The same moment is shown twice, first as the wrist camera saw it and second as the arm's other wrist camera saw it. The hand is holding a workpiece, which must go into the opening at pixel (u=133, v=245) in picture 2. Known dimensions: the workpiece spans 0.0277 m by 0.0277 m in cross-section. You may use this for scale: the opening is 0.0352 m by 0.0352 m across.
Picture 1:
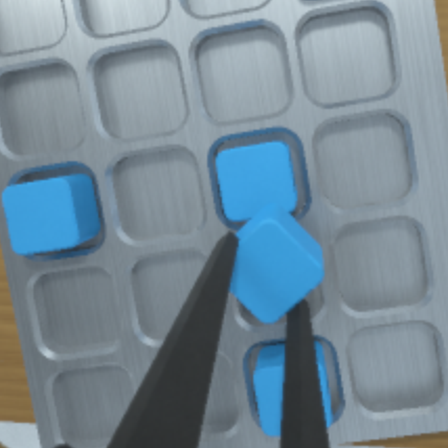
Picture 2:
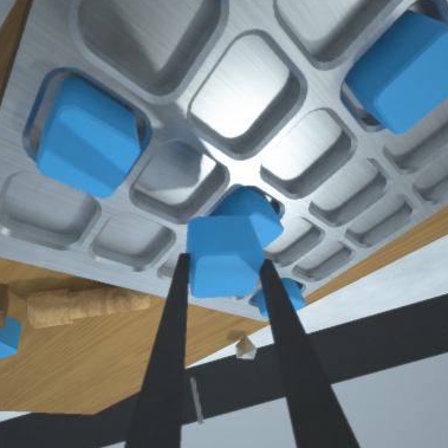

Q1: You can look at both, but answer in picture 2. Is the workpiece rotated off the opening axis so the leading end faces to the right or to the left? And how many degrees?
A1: right, 4.1 deg
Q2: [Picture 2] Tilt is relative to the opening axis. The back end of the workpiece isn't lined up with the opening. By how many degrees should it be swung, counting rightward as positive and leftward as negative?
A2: +4.1°
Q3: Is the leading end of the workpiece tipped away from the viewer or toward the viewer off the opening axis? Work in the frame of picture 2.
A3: away
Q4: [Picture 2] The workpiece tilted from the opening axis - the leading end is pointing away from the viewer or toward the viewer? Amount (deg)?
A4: away, 4.5 deg
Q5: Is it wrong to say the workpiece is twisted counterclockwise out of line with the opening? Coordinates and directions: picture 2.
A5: No
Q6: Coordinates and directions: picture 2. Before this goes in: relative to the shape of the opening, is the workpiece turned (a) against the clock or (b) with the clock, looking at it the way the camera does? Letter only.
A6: a
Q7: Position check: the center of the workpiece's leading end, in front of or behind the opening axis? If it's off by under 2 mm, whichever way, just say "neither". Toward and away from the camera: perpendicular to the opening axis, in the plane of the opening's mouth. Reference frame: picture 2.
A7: in front
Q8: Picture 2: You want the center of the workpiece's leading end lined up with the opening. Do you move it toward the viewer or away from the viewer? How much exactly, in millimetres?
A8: away, 16.0 mm
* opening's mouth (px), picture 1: (381, 267)
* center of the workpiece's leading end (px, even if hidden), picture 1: (273, 250)
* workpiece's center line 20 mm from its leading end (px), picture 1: (269, 270)
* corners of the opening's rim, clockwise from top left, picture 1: (330, 230), (419, 217), (432, 304), (344, 316)
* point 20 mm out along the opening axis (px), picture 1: (389, 281)
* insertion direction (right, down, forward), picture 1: [0.06, -0.07, 1.00]
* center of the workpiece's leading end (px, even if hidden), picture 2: (216, 239)
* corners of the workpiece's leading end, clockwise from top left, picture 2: (189, 217), (250, 215), (239, 257), (186, 260)
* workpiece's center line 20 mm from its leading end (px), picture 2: (225, 272)
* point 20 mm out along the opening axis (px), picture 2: (136, 275)
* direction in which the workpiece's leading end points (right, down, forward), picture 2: [-0.12, -0.74, 0.66]
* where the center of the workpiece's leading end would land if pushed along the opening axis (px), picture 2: (205, 207)
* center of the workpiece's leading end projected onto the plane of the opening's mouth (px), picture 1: (276, 237)
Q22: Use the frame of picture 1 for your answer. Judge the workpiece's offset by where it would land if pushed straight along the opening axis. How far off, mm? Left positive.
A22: 41.9 mm
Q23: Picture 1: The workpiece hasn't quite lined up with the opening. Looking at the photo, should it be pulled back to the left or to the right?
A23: It should be pulled back to the right.
